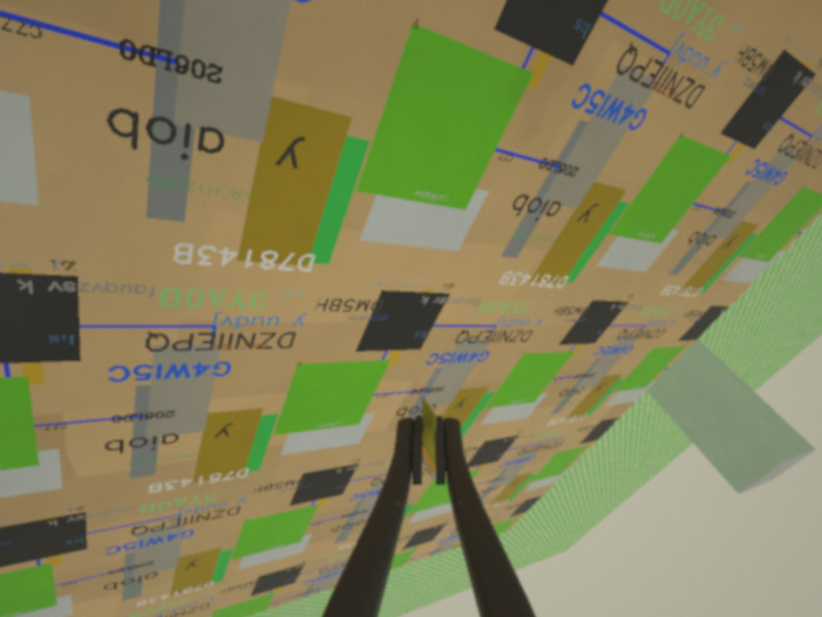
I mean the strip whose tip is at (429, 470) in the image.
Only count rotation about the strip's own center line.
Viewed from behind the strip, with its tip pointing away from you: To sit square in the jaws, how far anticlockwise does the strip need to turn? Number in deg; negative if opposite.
-27

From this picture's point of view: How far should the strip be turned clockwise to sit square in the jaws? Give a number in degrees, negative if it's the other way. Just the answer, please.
+27

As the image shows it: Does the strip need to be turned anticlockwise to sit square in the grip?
No

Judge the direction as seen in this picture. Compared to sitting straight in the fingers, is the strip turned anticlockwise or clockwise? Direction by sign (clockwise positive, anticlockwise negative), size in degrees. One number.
-27
